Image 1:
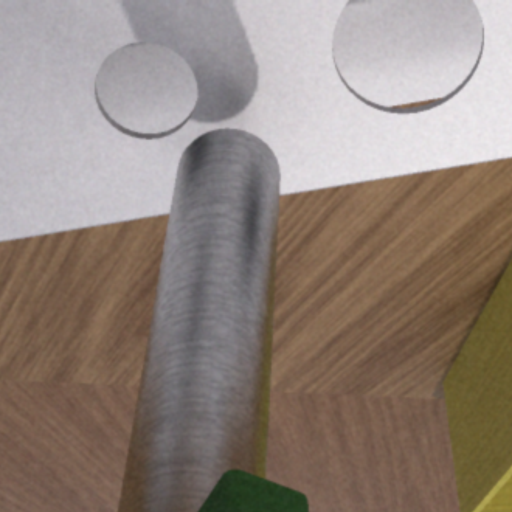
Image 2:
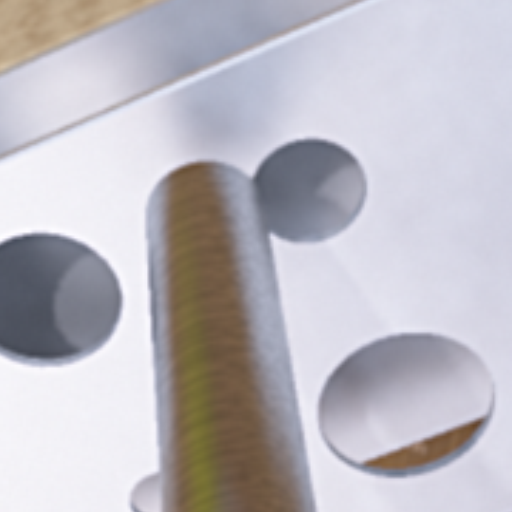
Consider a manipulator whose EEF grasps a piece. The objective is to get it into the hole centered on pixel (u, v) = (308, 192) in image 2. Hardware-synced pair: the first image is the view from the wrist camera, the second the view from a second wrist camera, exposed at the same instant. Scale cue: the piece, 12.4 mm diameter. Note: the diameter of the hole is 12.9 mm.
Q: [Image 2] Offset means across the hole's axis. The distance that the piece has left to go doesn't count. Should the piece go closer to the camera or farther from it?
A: Farther
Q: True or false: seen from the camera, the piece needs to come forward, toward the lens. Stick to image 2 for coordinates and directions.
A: False
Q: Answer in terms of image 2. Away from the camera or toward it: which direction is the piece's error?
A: Toward the camera.
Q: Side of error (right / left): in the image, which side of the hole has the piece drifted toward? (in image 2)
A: Left
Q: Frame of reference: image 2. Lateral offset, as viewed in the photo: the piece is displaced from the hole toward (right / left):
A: Left
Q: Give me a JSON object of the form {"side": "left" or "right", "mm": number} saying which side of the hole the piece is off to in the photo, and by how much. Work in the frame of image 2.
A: {"side": "left", "mm": 11.1}
